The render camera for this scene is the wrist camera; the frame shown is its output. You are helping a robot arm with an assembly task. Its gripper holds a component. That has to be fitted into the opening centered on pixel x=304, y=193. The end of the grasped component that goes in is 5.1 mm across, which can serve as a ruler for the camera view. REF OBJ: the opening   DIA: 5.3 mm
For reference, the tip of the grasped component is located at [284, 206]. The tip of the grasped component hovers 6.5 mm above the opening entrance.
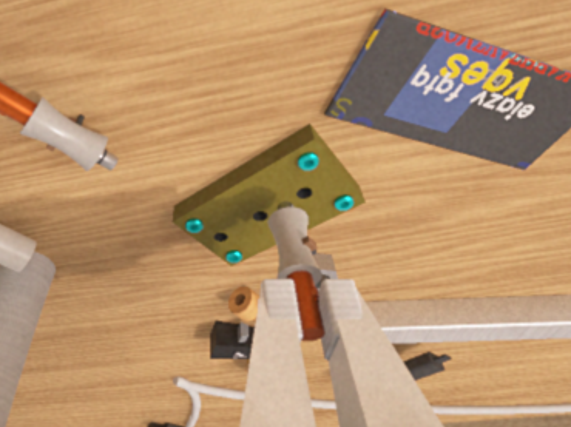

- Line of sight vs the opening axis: 46 deg

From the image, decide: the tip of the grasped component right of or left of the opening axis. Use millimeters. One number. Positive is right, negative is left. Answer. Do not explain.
-7

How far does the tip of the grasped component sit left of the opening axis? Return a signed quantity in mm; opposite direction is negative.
+7
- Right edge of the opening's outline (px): [312, 191]
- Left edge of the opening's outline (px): [296, 194]

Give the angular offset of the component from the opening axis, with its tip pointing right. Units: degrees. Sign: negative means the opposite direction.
-1

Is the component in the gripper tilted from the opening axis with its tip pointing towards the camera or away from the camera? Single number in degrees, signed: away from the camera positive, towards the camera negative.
0
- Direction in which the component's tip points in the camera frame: [-0.02, -0.71, 0.71]
